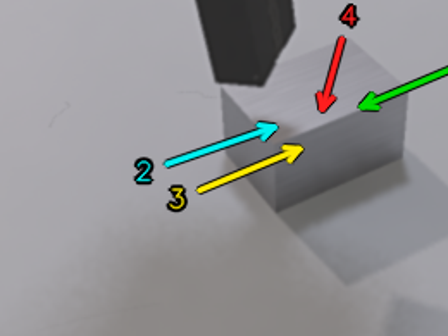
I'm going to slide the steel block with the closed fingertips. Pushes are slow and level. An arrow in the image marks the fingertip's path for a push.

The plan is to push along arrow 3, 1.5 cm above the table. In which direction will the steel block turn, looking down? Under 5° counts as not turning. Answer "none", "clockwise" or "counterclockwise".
counterclockwise
